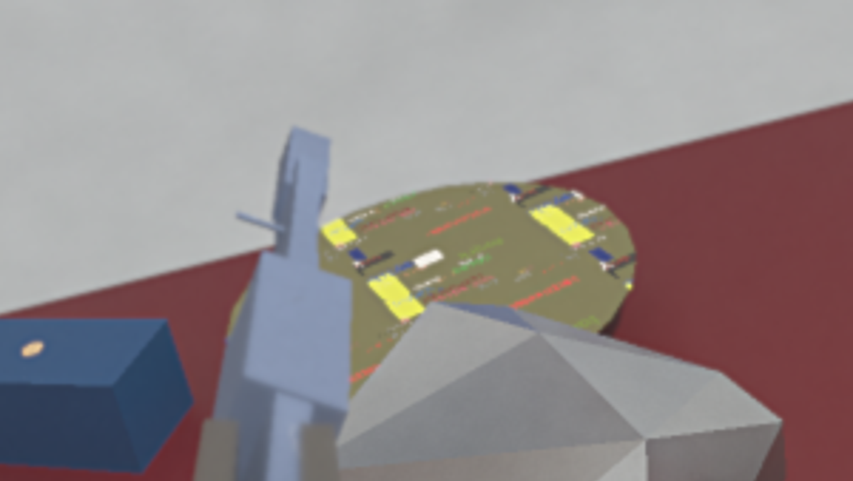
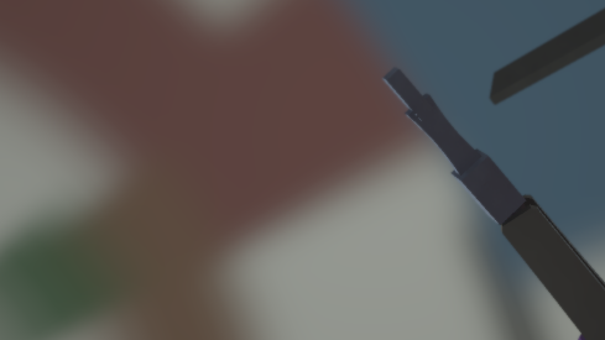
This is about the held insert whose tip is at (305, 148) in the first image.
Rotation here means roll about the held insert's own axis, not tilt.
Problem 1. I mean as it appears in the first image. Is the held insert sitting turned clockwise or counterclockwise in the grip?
Clockwise
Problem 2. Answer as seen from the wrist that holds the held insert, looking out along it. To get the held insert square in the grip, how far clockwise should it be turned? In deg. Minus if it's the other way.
-17
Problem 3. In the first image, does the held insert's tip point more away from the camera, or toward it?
Away
